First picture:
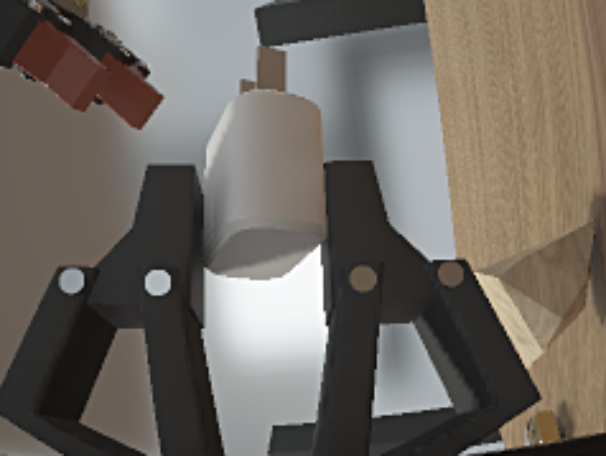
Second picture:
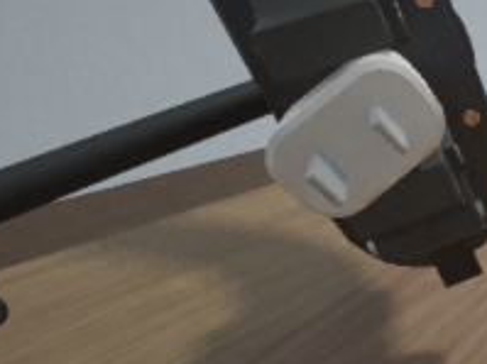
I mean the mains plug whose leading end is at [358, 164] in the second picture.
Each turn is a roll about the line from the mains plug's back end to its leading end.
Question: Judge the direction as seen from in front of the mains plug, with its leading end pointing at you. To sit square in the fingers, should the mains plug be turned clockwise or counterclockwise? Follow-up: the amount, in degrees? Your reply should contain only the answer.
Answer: 19.3° clockwise
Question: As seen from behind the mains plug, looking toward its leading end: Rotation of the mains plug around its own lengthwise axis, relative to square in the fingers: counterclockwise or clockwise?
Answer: Clockwise
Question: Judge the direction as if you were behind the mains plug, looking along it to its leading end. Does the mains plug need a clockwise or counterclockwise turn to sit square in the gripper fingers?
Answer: Counterclockwise
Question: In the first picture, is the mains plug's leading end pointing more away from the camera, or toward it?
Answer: Away
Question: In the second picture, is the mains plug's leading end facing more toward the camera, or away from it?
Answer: Toward
